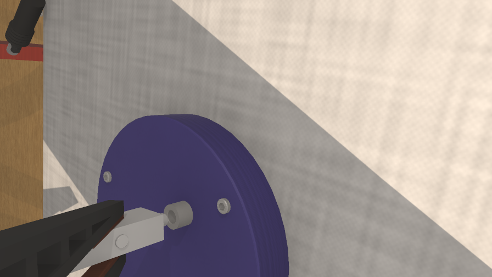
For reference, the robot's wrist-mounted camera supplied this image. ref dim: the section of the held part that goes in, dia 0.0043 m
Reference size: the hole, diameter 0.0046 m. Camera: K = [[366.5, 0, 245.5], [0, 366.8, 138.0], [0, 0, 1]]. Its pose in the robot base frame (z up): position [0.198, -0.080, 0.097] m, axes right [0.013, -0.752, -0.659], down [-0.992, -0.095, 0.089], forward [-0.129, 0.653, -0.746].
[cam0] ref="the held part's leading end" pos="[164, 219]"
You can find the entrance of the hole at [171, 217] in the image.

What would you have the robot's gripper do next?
It's lined up and straight, so push it straight in.

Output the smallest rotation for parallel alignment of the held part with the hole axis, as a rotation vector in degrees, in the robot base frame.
[0, 0, 0]

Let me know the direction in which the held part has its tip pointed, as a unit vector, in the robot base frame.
[0.00, 0.00, -1.00]
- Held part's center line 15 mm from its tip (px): [124, 231]
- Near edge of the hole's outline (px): [175, 215]
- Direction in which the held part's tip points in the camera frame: [0.66, -0.09, 0.75]
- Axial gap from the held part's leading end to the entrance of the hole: 2.7 mm
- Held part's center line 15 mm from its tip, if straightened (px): [124, 231]
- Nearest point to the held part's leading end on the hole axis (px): [164, 219]
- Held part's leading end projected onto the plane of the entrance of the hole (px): [171, 217]
